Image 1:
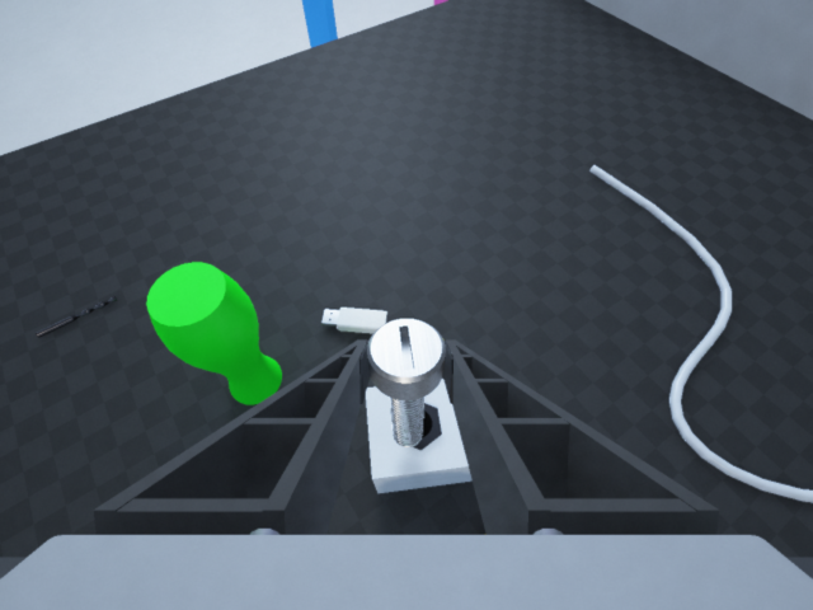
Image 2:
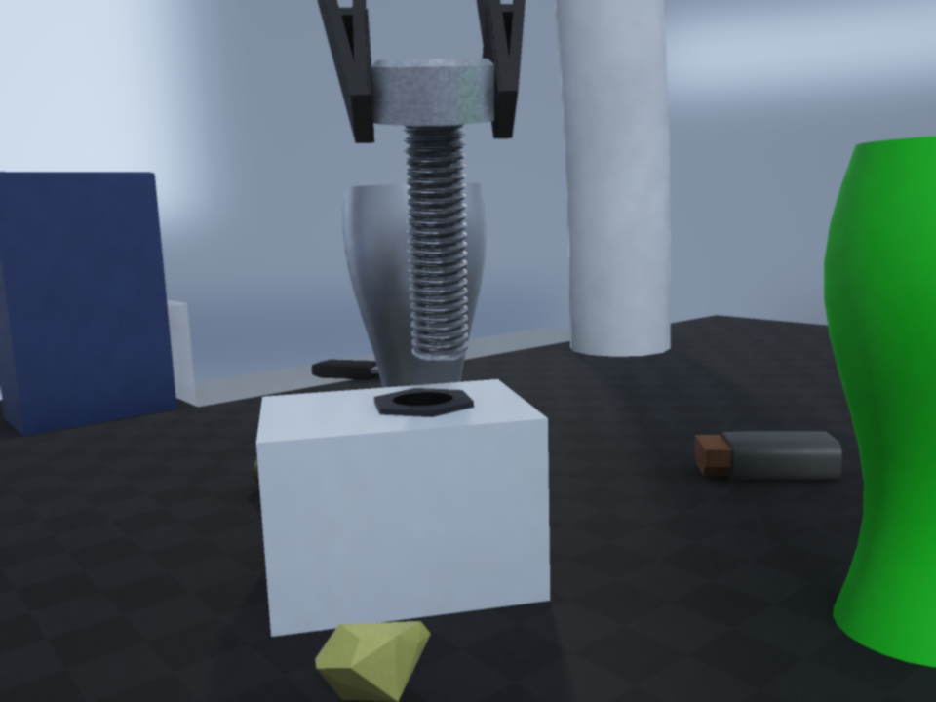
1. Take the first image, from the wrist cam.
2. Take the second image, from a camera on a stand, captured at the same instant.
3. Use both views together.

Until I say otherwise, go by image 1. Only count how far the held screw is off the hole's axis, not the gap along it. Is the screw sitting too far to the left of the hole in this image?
Yes

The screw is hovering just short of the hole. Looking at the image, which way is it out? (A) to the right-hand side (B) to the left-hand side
B

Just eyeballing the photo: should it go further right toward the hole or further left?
It should go further right.

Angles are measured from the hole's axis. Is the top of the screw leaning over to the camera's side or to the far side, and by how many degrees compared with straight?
To the far side, 10 degrees.

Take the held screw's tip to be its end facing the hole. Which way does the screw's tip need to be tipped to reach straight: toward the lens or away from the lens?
Away from the lens, by 10°.

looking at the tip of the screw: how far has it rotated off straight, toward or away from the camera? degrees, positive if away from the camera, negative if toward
-10°

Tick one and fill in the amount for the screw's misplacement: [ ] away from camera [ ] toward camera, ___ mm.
Toward camera, 8.6 mm

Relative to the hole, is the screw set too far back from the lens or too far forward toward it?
Too far forward toward the lens, 8.6 mm.

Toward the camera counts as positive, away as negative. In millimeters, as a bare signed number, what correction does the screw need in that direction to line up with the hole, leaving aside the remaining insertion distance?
-8.6
